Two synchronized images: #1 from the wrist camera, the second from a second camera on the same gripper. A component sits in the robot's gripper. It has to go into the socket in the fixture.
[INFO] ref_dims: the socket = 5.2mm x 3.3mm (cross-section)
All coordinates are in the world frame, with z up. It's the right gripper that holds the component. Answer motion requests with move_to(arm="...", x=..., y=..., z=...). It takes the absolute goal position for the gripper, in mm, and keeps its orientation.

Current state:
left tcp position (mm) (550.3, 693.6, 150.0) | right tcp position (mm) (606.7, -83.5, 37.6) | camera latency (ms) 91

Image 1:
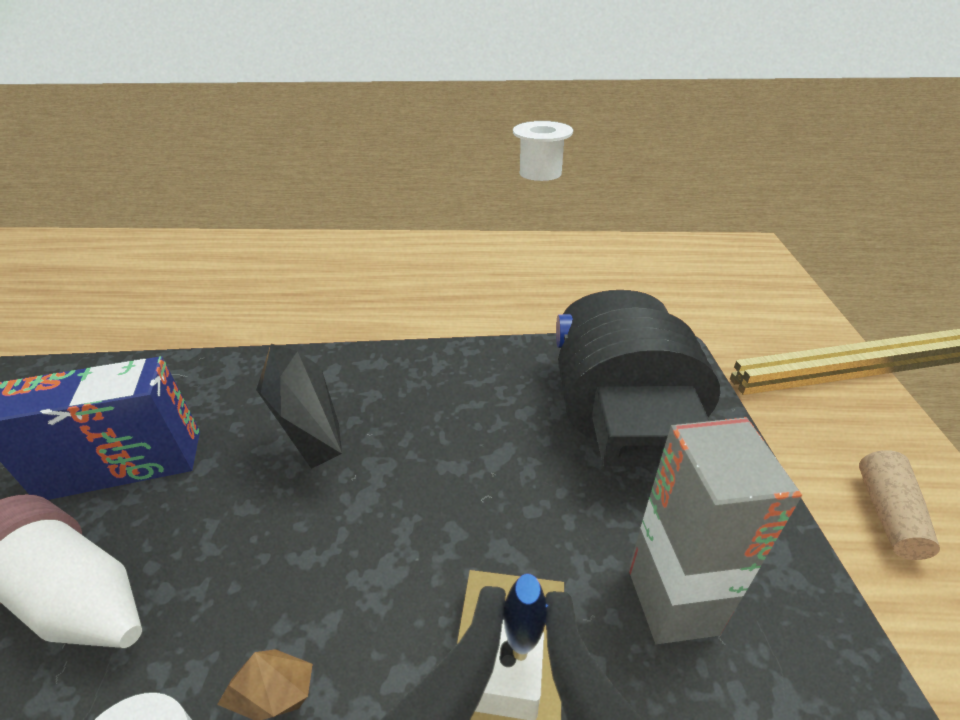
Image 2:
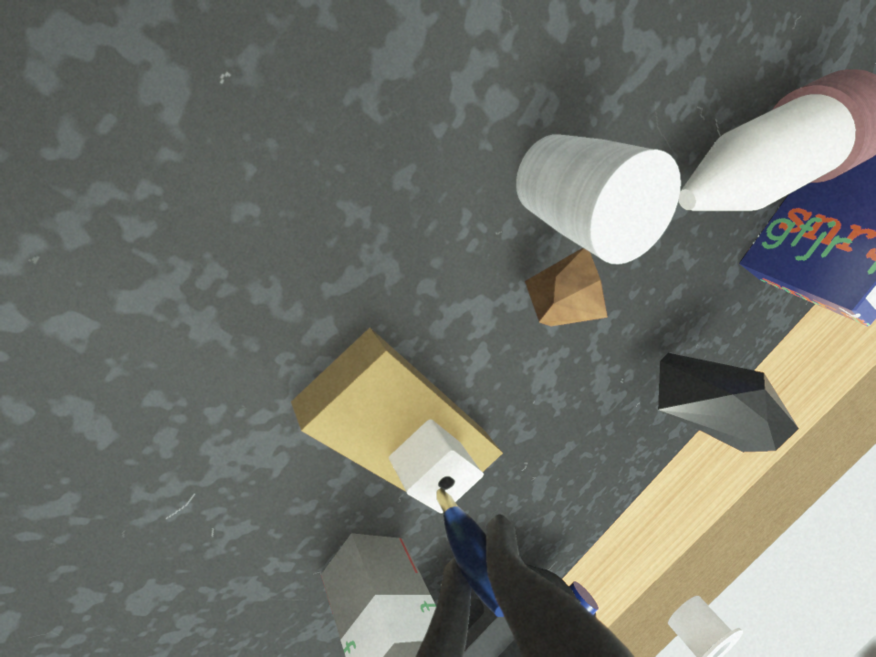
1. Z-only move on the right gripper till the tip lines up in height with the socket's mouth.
move_to(arm="right", x=606.7, y=-83.5, z=37.4)
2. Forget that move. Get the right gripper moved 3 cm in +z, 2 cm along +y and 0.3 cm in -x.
move_to(arm="right", x=603.7, y=-63.5, z=67.6)
